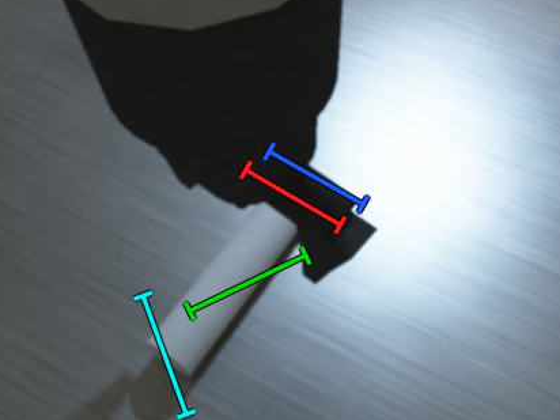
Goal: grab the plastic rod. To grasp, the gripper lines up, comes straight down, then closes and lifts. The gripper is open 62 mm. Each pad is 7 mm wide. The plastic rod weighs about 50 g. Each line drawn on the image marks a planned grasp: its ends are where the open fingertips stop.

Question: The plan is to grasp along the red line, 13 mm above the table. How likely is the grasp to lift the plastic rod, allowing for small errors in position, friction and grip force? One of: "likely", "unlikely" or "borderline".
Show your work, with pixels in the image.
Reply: Open fingertips: (245, 169) and (340, 225)
Way in: clear.
The fingers overlap it by 12 mm from their tips.
Width at the pads: 24 mm
Once gripped, the pads press on it about 5° from head-on.
Weight: about 50 g
Center of mass: (240, 265), 48 mm horizontally from the middle of where it's gripped
The pads can hold that.
Answer: likely
